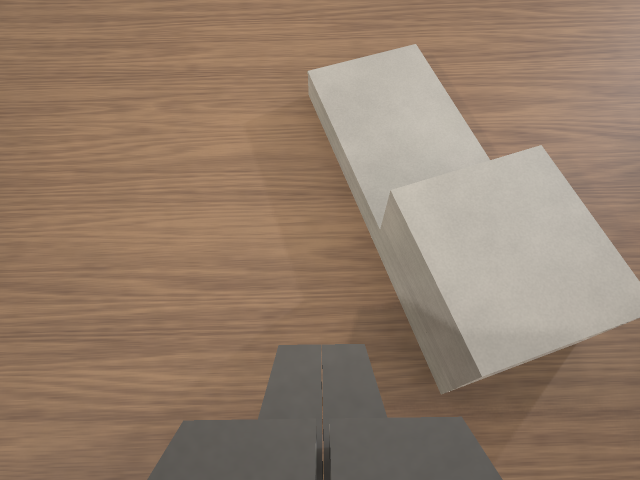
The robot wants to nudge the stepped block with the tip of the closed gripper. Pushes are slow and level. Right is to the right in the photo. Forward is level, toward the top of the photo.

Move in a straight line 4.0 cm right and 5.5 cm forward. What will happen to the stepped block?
It slides along with almost no turn.
